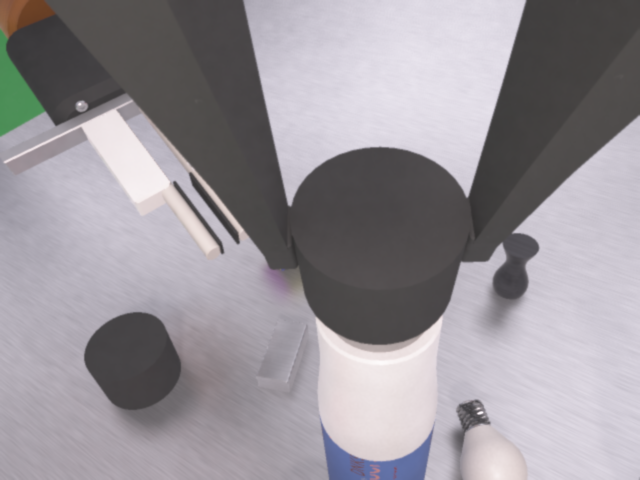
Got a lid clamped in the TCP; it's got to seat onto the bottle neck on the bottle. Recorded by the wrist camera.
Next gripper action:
Swing the lid's rear end 10.6° away from the camera, pivoting on its bottom. Move the lid 1.8 mm toward the camera. Then guide it straight on.
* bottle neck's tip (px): (378, 308)
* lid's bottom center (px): (376, 275)
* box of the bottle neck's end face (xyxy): [317, 263, 440, 360]
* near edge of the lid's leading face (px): (375, 345)
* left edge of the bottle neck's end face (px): (317, 306)
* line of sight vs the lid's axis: 30.8°
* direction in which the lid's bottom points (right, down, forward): [0.07, 0.57, 0.82]
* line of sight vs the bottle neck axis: 37.8°
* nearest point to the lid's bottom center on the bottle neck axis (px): (378, 280)
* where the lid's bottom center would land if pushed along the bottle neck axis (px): (376, 303)
